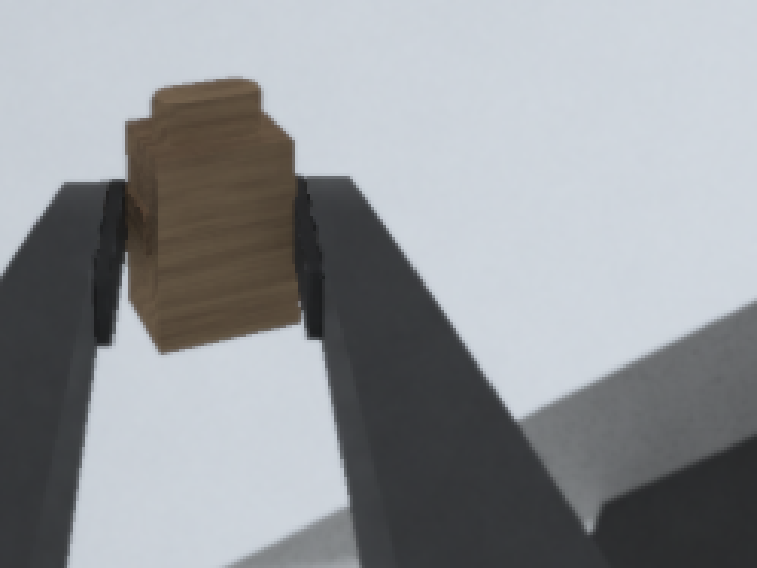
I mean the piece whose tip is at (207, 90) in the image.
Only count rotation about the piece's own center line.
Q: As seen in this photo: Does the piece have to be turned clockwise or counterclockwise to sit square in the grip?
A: clockwise
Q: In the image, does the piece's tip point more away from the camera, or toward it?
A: toward
